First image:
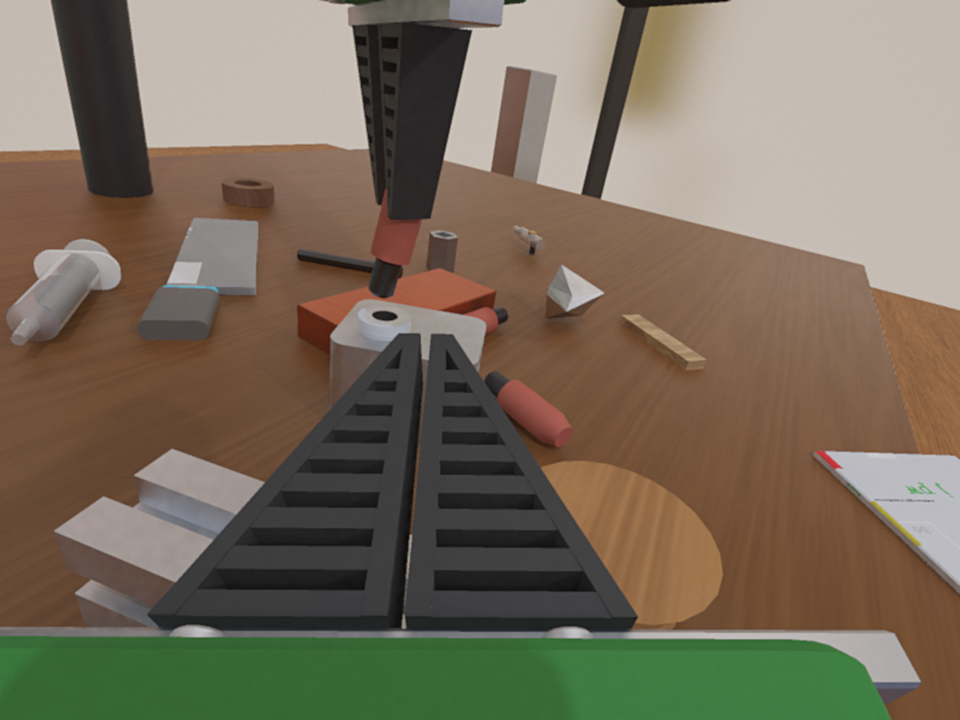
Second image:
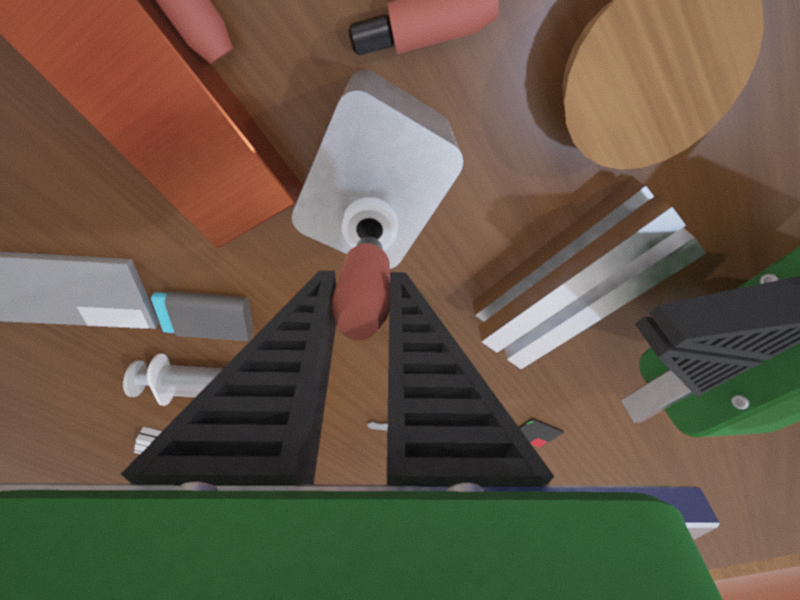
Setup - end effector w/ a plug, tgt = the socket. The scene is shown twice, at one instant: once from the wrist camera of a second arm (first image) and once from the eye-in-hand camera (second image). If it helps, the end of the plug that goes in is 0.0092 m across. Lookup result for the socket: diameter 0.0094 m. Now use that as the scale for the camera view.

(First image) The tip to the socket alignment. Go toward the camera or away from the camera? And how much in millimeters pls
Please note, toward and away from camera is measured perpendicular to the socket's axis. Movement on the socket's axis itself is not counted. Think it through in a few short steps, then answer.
The first image: tip at [380, 294], socket at [384, 315]
The second image: tip at [369, 248], socket at [369, 230]
Let g be the gap along the axis, d the offset away from the first image's camera, and s the offset to the right in the first image
s ≈ -2.2 mm
In the first image it looks 7.2 mm out along the axis: 0.91 g + 0.41 d = 7.2
In the second image it looks 0.6 mm across the axis (right is positive): -0.99 d + 0.14 s = 0.6
Solving: g = 8.3 mm, d = -0.9 mm
Final answer: away, 0.9 mm

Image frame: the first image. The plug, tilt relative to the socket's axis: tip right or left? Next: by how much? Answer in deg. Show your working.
Tip at [380, 294]
20 mm back along its center line: [394, 240]
If it were straight, that would be at [383, 238]
The difference has a component of 11.4 px right
At about 3.04 px/mm, that's 11.4 / 3.04 = 3.8 mm
Its back end leans asin(3.8 / 20) = 11° that way, so its tip points left
Final answer: left, 11°

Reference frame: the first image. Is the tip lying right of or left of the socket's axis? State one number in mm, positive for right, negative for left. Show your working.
Tip at [380, 294], socket at [384, 315]
Gap along the axis ≈ 8.3 mm
Pushed straight in, it lands at [378, 316]
Its miss has a component of 6.1 px left
Scale that way ≈ 2.83 px/mm
Offset = 6.1 / 2.83 = 2.2 mm
Final answer: -2.2

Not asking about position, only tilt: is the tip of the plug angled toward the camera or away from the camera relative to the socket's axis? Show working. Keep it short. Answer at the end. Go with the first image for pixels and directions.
Tip at [380, 294]
20 mm back along its center line: [394, 240]
If it were straight, that would be at [383, 238]
The difference has a component of 0.8 px away from the camera
At about 0.86 px/mm, that's 0.8 / 0.86 = 0.9 mm
Its back end leans asin(0.9 / 20) = 3° that way, so its tip points toward the camera
Final answer: toward
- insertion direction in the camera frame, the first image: [-0.14, 0.86, 0.49]
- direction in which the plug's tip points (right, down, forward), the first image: [-0.32, 0.86, 0.40]
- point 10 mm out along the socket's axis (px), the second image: [368, 245]
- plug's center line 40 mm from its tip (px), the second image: [360, 308]
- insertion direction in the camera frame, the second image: [-0.01, -0.63, 0.77]
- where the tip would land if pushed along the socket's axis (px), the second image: [370, 235]

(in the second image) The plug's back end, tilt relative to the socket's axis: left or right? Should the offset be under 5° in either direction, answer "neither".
neither
